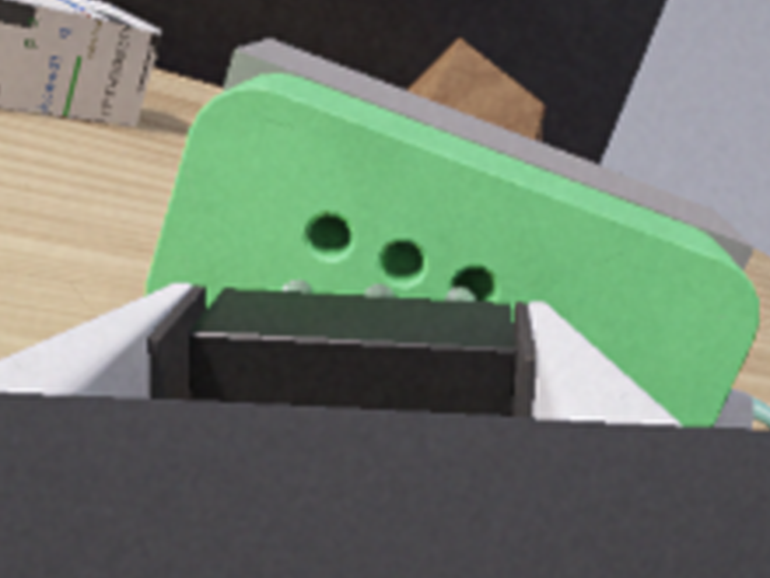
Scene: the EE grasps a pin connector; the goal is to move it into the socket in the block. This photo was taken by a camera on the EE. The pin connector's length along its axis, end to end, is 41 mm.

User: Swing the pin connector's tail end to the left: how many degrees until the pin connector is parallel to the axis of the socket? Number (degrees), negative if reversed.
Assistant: 0

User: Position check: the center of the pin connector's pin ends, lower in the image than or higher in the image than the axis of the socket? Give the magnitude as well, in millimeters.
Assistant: Lower, 3.0 mm

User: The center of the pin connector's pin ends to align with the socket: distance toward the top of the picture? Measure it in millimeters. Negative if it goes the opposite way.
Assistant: 3.0

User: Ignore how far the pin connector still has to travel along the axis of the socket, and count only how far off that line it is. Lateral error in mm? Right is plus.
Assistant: -3.0 mm

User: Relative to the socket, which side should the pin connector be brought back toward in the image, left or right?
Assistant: Right

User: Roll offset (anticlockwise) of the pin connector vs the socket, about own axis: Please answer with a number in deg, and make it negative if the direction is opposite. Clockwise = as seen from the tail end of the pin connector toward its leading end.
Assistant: 17

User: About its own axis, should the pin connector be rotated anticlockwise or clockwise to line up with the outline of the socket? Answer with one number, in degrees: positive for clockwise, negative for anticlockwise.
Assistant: 17

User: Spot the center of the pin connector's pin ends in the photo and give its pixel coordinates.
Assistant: (379, 299)

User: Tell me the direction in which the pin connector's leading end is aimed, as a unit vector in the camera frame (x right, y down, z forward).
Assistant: [-0.02, -0.33, 0.94]

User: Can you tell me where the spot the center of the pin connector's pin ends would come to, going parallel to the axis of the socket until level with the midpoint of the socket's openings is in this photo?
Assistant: (383, 282)

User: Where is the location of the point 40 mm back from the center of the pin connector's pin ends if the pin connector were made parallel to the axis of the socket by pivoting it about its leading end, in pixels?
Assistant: (352, 393)

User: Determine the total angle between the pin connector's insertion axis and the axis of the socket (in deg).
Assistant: 0 deg
